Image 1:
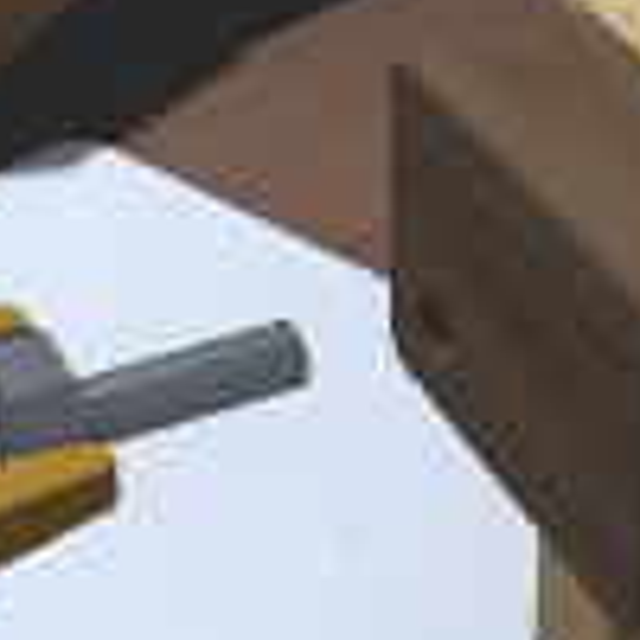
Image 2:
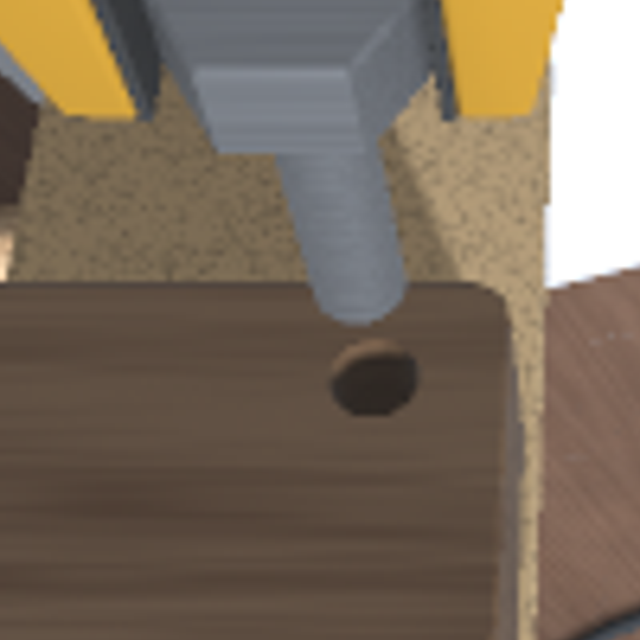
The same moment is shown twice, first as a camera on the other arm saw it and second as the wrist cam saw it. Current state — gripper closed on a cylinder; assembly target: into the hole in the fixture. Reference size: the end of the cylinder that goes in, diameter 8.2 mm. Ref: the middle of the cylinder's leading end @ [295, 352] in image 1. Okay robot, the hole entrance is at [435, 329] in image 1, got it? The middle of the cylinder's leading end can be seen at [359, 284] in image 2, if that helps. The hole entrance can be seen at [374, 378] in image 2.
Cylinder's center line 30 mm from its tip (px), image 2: [299, 39]
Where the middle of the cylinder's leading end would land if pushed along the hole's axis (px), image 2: [386, 388]
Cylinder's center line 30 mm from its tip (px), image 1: [50, 425]
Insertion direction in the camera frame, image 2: [0.00, 0.46, 0.89]
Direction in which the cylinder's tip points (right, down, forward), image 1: [0.91, -0.30, 0.30]
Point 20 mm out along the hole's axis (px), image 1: [280, 373]
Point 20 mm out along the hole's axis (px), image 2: [341, 256]
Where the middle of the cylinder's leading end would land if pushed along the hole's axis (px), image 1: [431, 315]
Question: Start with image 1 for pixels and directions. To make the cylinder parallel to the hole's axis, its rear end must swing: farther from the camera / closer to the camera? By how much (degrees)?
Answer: Closer, 1°
